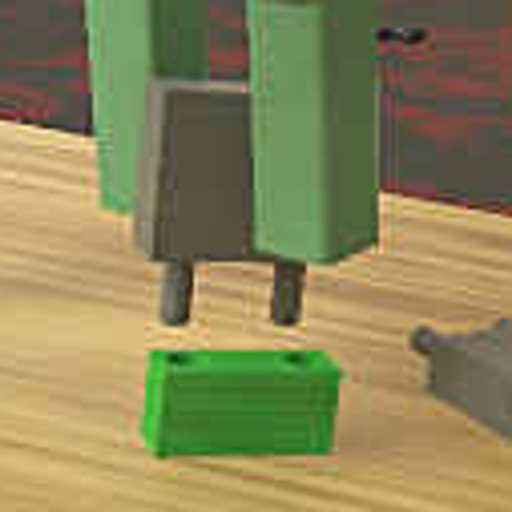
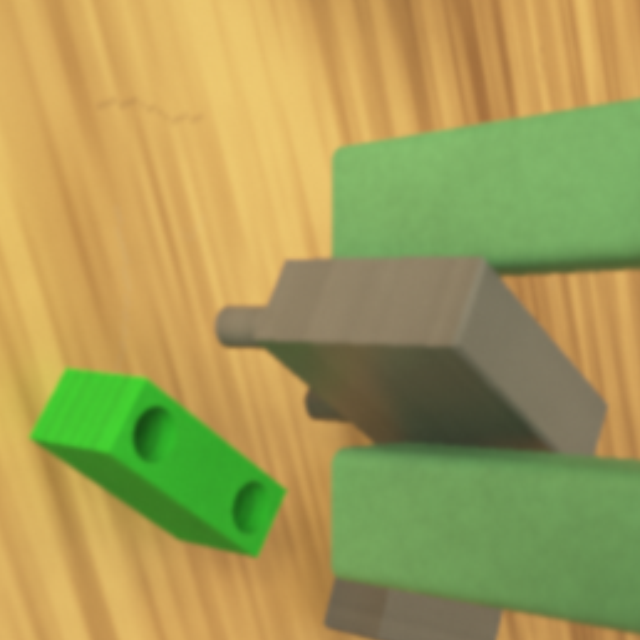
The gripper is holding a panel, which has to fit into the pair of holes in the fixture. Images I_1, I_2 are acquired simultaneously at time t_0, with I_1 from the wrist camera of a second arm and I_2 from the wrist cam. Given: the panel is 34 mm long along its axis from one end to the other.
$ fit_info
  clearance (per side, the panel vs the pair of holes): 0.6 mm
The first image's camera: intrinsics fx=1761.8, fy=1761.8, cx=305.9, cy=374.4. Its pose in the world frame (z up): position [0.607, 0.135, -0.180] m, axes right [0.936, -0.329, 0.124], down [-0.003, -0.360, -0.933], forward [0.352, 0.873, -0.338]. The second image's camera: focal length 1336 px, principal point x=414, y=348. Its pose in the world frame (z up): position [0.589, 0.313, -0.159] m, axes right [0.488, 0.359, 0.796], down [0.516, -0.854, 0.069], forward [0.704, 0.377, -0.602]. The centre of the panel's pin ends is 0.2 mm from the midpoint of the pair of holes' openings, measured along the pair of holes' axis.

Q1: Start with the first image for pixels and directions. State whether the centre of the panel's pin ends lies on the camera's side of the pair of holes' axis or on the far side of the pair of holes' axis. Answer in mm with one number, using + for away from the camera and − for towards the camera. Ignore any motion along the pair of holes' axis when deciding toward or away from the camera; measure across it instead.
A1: 14
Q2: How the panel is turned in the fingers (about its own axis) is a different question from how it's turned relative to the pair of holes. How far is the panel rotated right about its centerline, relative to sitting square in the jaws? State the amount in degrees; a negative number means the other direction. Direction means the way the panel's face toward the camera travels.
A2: -29
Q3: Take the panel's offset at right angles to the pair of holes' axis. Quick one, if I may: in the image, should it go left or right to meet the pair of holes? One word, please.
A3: right
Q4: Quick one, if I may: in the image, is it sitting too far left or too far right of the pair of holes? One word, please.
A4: left
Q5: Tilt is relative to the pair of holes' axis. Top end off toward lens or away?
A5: away
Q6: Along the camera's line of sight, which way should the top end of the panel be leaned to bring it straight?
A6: Toward the camera
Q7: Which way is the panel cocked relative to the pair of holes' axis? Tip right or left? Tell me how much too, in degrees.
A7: Right, 1°
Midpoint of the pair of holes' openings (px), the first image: x=246, y=359
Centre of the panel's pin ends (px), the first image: x=229, y=323
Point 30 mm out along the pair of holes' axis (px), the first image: x=272, y=143
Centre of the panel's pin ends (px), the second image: x=271, y=364
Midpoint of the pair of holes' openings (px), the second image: x=205, y=472
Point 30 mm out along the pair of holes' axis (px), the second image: x=437, y=513
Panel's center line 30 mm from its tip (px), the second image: x=506, y=376
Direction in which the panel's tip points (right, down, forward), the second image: [-0.81, -0.03, 0.58]
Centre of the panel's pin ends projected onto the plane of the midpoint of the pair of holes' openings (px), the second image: x=270, y=364
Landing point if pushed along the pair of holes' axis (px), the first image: x=229, y=324
